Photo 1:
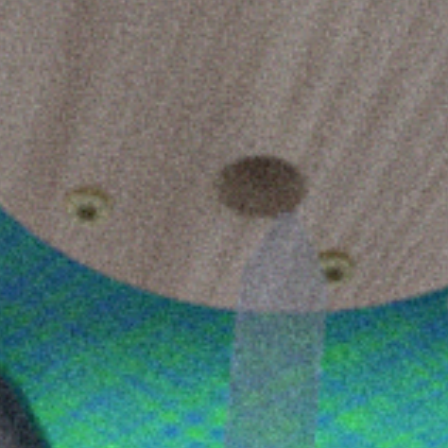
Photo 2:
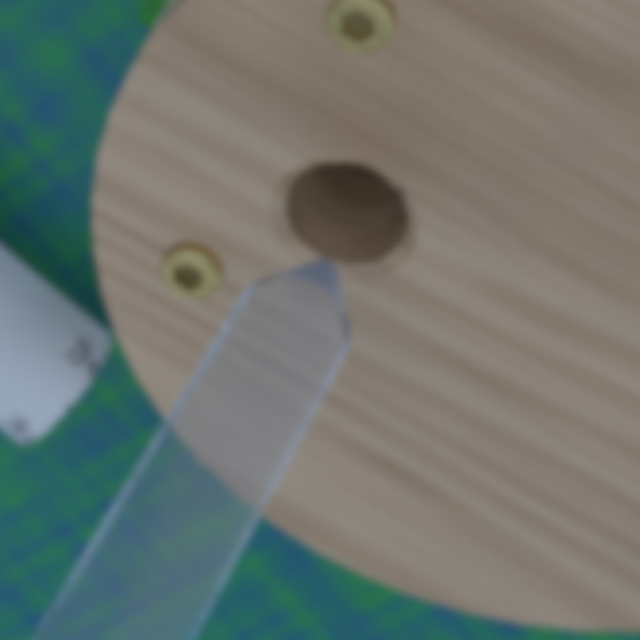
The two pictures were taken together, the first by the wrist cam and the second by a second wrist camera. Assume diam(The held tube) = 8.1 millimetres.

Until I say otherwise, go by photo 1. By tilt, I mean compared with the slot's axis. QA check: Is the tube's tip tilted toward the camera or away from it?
The tip is tilted 4° toward the camera.

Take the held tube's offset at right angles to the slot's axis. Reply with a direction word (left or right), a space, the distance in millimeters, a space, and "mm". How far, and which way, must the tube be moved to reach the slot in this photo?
left 3 mm

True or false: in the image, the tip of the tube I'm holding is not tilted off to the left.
True

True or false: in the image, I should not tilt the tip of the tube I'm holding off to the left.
False
